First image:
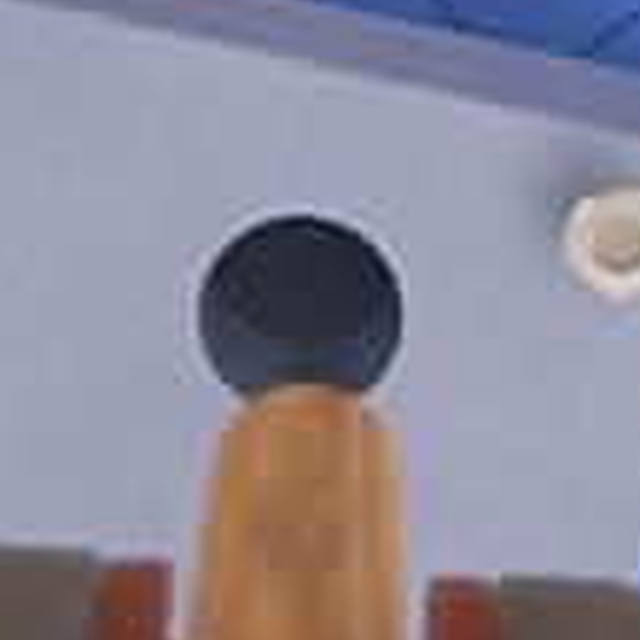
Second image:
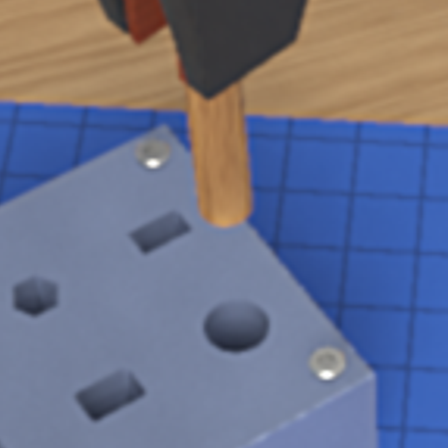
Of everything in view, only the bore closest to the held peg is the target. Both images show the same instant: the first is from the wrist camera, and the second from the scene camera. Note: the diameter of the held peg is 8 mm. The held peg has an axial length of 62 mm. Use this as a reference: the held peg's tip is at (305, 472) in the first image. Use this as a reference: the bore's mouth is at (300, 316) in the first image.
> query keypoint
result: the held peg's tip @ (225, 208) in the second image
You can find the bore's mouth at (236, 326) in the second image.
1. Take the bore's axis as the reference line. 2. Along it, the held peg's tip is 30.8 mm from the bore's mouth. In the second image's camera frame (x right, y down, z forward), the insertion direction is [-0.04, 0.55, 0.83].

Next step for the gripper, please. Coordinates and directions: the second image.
It's lined up and straight, so slide it straight in.

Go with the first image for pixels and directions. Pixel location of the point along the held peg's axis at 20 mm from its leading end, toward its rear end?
(298, 606)

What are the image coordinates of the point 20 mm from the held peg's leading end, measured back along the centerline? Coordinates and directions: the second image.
(216, 119)

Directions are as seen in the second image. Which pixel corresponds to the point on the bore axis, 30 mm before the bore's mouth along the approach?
(224, 208)

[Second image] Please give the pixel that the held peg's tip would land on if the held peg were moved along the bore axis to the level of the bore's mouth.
(238, 329)

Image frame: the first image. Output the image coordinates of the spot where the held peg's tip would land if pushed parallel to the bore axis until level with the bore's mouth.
(314, 323)
